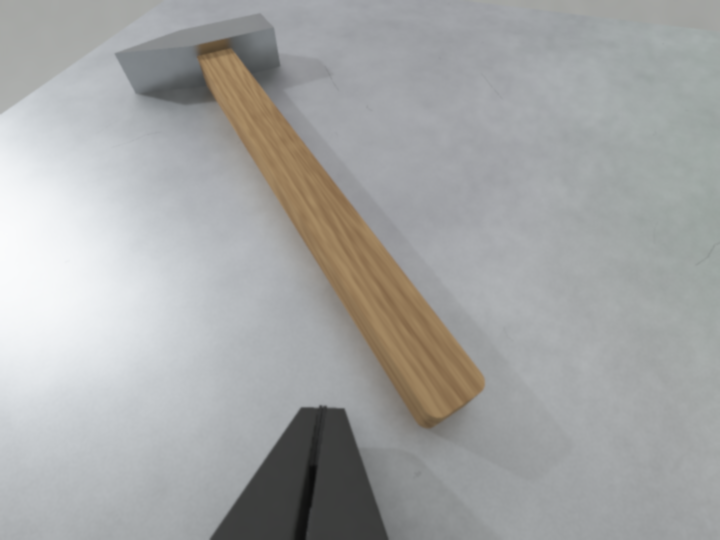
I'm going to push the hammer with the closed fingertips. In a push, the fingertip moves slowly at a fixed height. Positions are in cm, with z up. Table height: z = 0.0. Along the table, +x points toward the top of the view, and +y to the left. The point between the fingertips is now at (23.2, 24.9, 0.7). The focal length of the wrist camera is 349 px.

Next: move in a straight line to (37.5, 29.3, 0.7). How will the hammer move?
It slides, and turns counterclockwise by about 10° (seen from above).

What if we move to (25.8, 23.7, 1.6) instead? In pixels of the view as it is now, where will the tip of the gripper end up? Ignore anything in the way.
(362, 335)

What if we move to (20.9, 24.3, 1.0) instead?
(339, 510)
